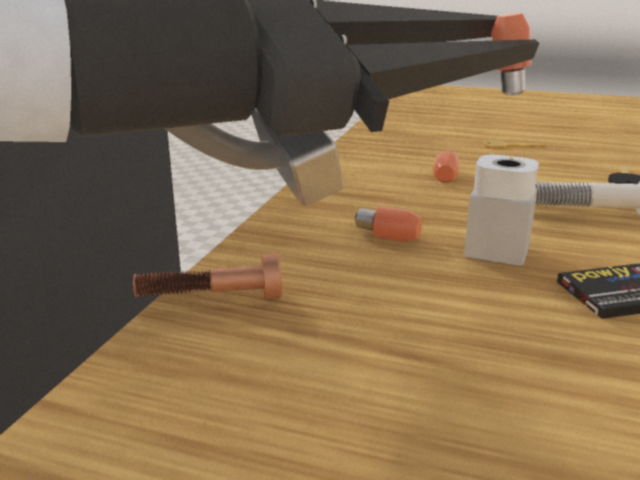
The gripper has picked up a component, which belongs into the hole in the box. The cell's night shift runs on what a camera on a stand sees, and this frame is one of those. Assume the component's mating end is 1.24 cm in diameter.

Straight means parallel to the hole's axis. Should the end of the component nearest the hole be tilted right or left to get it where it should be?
left
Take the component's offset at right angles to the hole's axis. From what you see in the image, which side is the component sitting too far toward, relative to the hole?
The left
